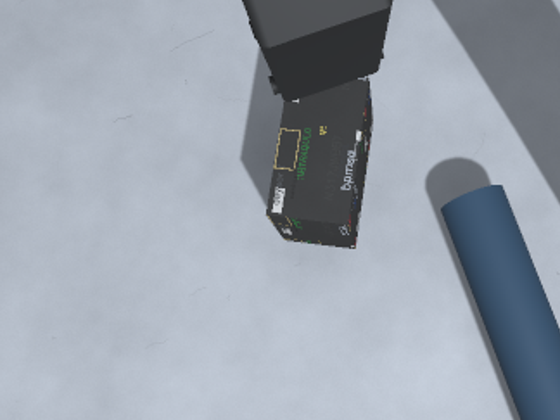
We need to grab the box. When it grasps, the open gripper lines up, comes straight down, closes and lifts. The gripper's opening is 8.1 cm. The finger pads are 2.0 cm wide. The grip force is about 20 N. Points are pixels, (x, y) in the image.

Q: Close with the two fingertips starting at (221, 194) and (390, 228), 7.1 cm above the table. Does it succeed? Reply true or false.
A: false
